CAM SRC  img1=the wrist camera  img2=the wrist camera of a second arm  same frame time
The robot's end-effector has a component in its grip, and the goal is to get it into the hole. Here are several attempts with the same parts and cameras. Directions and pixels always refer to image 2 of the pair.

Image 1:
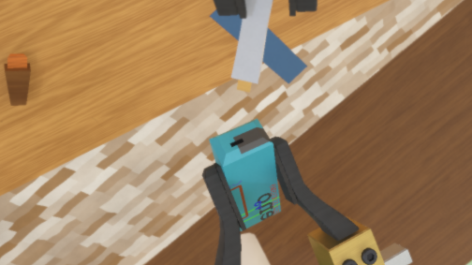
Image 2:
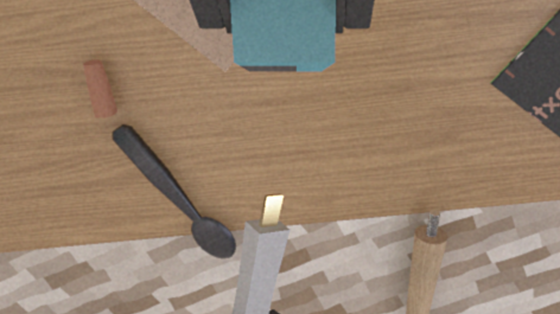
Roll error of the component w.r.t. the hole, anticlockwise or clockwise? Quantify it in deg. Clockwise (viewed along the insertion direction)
Clockwise, 36°
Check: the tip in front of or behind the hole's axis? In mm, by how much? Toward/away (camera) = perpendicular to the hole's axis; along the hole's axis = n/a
In front, 2.1 mm
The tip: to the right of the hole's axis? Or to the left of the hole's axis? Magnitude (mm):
Left, 4.7 mm
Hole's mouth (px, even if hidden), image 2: x=295, y=68
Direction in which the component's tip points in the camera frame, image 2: [0.20, -0.95, -0.26]

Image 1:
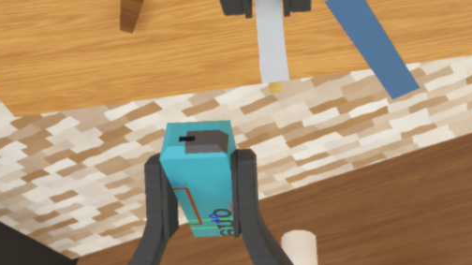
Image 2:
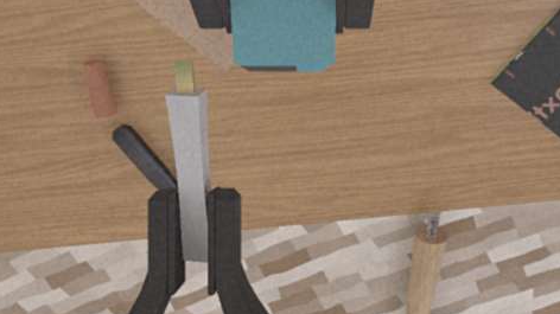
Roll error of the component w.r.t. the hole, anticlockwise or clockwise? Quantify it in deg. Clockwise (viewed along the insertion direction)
Anticlockwise, 8°
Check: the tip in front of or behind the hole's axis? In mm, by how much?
Behind, 17.1 mm
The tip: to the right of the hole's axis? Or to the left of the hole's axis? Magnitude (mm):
Left, 22.0 mm
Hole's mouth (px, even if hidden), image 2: x=295, y=68
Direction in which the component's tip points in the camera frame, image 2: [0.00, -0.93, -0.37]
